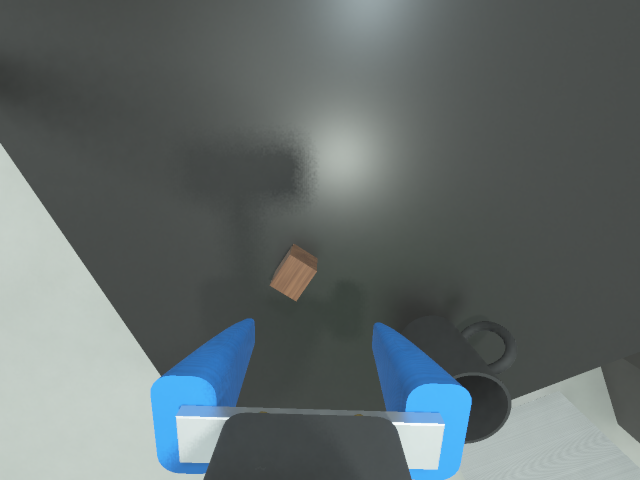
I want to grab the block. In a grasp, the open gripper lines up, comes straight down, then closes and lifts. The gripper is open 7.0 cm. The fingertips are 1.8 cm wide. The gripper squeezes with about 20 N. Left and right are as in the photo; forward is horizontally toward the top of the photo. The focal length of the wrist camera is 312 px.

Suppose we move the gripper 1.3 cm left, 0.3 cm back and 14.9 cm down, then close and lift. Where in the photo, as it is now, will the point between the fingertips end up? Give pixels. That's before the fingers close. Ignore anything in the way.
(304, 261)

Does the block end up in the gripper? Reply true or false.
true
